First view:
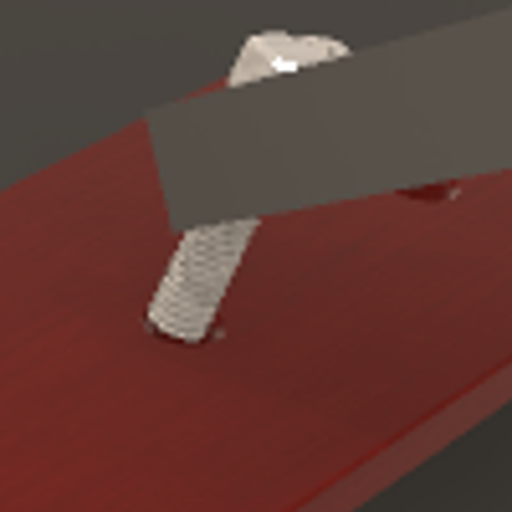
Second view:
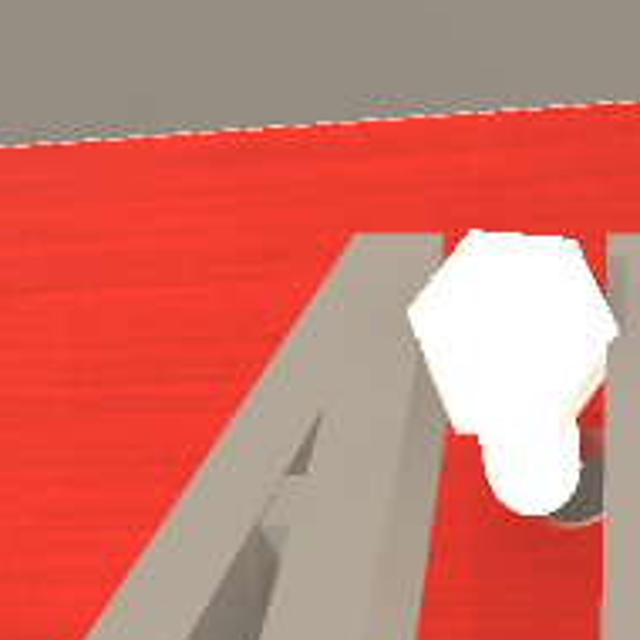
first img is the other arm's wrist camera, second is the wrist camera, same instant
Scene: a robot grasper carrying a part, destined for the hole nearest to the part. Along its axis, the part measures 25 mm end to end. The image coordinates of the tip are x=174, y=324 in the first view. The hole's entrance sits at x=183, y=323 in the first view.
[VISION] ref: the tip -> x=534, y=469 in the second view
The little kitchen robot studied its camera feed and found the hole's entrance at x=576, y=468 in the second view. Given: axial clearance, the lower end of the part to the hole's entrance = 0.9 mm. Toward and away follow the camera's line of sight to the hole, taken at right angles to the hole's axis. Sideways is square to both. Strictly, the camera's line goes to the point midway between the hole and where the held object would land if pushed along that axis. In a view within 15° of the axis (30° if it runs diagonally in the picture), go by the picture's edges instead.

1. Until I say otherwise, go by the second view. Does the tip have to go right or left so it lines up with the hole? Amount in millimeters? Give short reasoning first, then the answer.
Tip at x=534, y=469, hole at x=576, y=468
Gap along the axis ≈ 0.9 mm
Pushed straight in, it lands at x=539, y=477
Its miss has a component of 36.1 px left
Scale that way ≈ 18.87 px/mm
Offset = 36.1 / 18.87 = 1.9 mm
=> 1.9 mm right

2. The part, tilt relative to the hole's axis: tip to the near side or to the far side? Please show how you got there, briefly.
Tip at x=534, y=469
20 mm back along its center line: x=517, y=352
If it were straight, that would be at x=404, y=270
The difference has a component of 113.2 px to the near side
At about 17.63 px/mm, that's 113.2 / 17.63 = 6.4 mm
Its top leans asin(6.4 / 20) = 19° that way, so its tip points to the far side
=> Far side

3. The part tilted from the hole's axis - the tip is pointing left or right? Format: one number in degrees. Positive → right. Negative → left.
-7
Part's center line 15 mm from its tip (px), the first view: x=251, y=163
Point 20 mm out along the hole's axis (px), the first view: x=207, y=101
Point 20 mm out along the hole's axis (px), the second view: x=453, y=270
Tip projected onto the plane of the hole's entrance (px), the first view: x=173, y=334

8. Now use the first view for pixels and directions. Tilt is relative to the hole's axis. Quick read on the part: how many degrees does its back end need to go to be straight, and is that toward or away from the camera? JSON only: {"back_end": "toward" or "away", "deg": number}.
{"back_end": "toward", "deg": 8}

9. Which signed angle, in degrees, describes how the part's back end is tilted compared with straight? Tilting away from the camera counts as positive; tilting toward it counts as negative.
+8°
